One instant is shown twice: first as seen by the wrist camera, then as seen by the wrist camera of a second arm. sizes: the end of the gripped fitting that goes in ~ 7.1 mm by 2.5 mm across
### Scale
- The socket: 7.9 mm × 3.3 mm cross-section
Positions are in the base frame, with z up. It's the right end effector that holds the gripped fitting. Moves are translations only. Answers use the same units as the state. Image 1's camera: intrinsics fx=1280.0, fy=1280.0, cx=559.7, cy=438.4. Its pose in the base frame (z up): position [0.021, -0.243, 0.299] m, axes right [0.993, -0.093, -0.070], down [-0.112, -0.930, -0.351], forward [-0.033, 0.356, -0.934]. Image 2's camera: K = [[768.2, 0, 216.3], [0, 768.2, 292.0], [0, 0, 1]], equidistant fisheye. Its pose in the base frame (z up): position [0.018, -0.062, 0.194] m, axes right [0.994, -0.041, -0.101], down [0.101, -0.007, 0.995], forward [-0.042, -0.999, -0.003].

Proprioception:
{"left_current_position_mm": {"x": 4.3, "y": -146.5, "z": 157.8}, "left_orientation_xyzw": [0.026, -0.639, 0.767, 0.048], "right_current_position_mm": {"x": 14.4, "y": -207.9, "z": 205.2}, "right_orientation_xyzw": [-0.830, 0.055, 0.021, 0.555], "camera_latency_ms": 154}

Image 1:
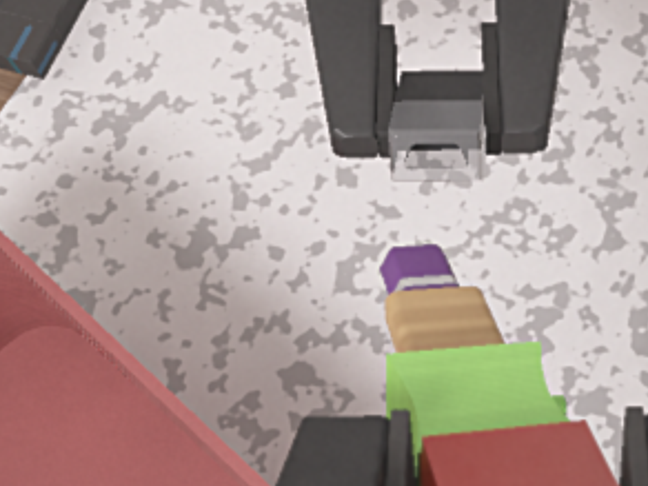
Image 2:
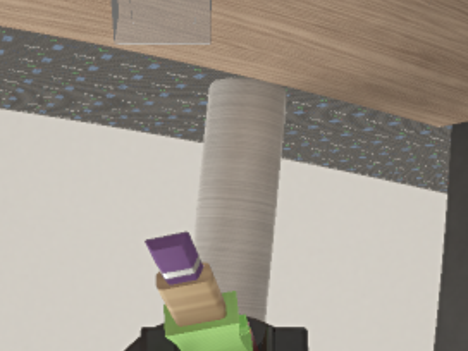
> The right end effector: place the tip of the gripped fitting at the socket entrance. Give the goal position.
{"x": 14.2, "y": -180.6, "z": 181.1}
